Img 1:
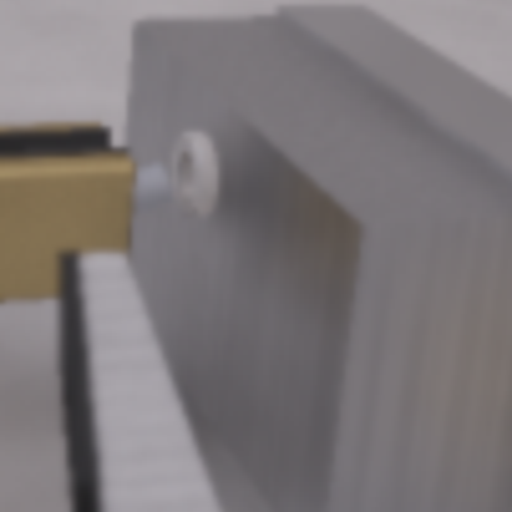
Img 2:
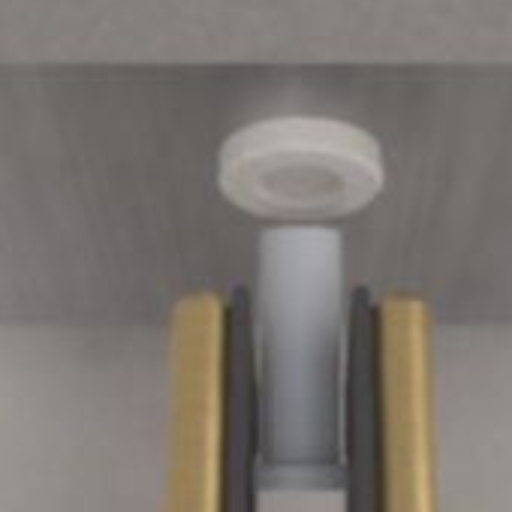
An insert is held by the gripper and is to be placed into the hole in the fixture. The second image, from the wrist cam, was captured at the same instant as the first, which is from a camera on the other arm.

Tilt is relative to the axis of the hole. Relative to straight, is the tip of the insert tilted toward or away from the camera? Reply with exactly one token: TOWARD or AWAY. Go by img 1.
TOWARD
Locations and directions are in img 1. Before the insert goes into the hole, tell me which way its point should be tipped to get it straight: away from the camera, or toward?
Away
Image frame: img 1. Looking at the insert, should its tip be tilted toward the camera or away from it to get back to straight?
away
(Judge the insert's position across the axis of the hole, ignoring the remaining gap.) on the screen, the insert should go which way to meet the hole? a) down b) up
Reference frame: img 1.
b
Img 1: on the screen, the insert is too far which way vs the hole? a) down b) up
a
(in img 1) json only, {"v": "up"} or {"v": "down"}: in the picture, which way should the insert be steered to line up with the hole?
{"v": "up"}
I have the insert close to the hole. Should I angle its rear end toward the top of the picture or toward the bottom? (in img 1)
Top
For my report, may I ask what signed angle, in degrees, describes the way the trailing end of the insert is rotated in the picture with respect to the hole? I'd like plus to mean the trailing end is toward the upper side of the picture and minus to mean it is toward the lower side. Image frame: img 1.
-16°
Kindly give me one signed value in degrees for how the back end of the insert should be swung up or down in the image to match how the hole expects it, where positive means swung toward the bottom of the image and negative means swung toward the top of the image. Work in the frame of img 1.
-16°
